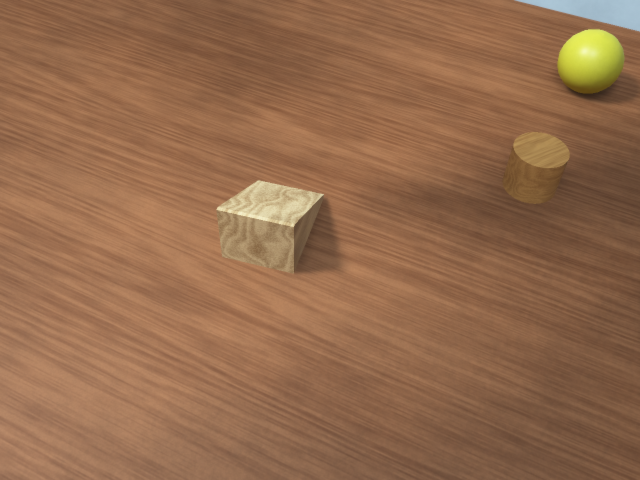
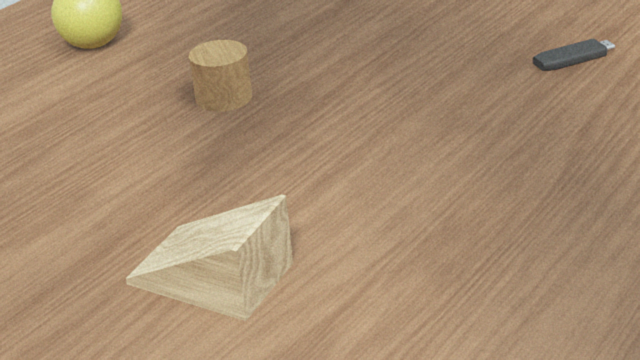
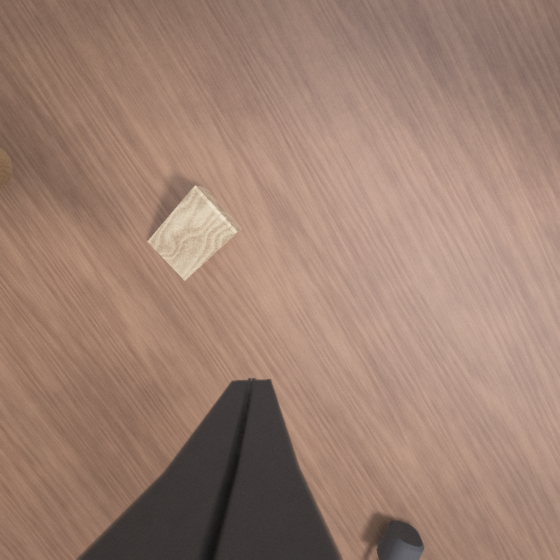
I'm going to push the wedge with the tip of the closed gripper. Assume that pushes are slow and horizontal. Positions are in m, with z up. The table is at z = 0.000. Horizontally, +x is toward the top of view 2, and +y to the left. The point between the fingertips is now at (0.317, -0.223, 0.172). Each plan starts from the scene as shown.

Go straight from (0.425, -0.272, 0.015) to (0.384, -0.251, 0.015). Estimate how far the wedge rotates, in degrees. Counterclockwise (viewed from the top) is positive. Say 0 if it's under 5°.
0

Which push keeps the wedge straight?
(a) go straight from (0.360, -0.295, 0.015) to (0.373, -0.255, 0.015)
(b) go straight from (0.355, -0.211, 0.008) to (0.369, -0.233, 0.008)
(a)

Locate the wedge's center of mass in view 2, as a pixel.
(223, 255)

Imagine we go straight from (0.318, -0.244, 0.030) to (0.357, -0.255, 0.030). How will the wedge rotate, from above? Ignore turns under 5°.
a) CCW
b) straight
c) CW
a

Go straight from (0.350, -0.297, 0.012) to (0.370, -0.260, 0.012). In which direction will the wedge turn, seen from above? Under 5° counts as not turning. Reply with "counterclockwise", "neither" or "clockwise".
neither

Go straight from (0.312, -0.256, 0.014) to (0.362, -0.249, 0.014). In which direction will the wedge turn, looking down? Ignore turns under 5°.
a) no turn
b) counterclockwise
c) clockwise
b
